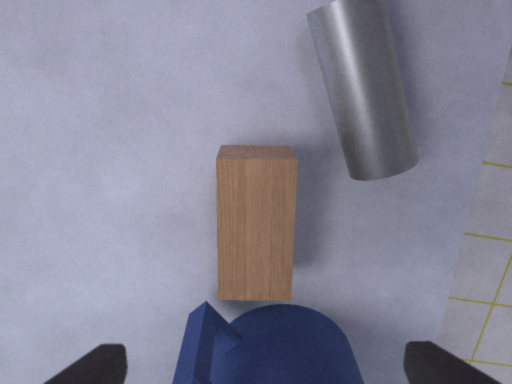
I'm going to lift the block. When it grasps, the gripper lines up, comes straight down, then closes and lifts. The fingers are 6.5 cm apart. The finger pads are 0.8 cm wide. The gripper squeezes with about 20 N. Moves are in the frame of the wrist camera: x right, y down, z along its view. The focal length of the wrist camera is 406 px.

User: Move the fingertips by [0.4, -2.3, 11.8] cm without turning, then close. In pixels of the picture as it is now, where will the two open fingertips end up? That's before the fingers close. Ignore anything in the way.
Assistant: [205, 221] and [329, 220]

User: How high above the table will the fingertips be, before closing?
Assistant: 0.3 cm

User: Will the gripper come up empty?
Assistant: No.

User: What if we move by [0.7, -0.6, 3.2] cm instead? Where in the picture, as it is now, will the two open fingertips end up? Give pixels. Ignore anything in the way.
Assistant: [181, 297] and [388, 295]

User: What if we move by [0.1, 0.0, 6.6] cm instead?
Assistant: [181, 289] and [345, 288]

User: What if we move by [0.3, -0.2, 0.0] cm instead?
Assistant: [139, 350] and [416, 347]

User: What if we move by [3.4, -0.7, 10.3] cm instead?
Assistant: [264, 255] and [396, 254]
